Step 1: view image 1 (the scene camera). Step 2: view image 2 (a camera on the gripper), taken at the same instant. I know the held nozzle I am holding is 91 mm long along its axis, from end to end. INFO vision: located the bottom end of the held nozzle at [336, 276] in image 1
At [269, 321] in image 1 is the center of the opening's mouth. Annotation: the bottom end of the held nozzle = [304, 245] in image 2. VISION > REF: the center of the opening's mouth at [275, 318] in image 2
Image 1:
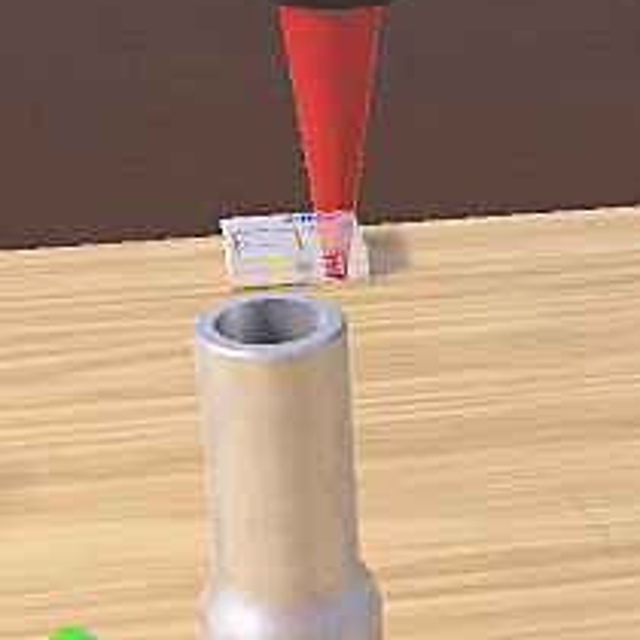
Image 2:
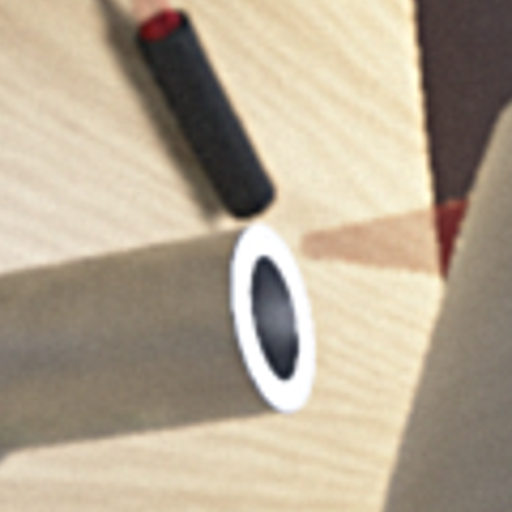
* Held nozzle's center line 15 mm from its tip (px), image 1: [333, 140]
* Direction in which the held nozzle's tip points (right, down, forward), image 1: [-0.02, 0.94, 0.35]
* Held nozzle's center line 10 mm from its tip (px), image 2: [410, 241]
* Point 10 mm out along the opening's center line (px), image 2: [375, 300]
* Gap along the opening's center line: 0.67 cm
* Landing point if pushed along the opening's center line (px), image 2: [236, 258]
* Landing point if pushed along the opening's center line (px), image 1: [339, 331]

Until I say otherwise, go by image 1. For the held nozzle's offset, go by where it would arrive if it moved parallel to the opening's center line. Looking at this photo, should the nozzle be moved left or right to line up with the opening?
It should be moved left.

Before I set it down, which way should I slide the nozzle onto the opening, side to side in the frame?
Left

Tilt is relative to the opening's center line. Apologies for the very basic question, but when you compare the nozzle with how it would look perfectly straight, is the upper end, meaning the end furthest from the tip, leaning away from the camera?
Yes

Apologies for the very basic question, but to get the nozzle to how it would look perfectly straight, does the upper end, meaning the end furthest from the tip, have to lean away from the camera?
No

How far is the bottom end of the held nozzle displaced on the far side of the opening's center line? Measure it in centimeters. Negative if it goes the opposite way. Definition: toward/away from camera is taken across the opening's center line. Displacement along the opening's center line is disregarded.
-0.37
